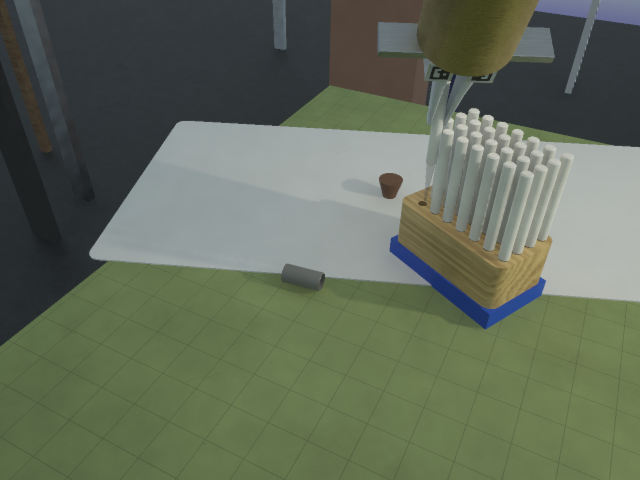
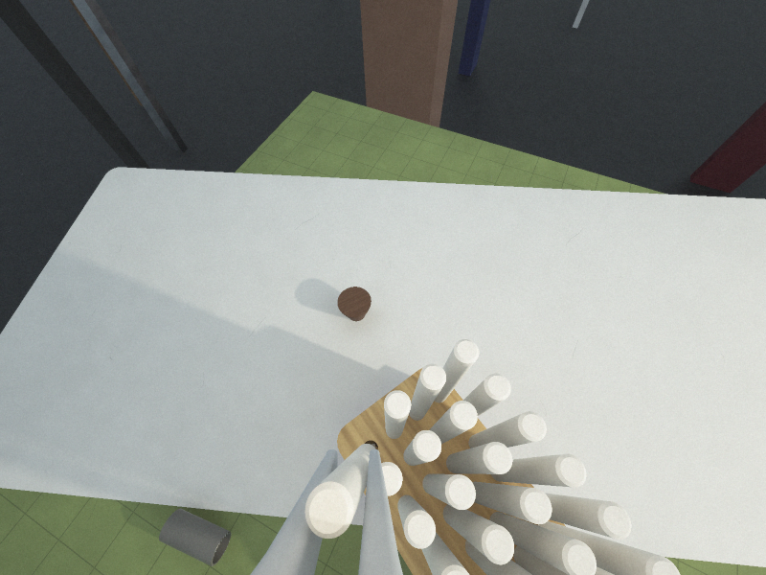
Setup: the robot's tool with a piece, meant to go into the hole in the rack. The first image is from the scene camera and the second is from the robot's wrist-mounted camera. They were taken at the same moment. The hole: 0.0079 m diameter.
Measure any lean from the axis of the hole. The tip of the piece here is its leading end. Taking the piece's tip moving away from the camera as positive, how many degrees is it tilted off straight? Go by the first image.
8.9°

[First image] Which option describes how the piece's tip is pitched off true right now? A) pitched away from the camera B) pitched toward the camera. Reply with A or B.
A

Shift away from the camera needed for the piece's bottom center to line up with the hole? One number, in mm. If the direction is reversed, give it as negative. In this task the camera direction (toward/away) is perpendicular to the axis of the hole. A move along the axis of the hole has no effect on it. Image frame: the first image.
-2

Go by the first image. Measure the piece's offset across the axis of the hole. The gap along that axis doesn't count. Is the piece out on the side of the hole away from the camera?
Yes
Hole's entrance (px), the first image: (422, 203)
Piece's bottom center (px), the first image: (424, 200)
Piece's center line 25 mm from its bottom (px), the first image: (428, 179)
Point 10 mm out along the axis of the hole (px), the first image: (424, 194)
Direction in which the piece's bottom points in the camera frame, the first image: [0.02, 0.68, 0.73]
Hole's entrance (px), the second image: (370, 448)
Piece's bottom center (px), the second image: (374, 445)
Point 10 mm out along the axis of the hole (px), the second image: (369, 447)
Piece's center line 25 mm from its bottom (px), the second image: (370, 450)
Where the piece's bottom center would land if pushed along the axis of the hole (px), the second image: (374, 445)
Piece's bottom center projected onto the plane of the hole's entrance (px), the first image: (424, 202)

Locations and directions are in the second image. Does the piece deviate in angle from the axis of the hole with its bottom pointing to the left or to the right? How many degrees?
1.6° right
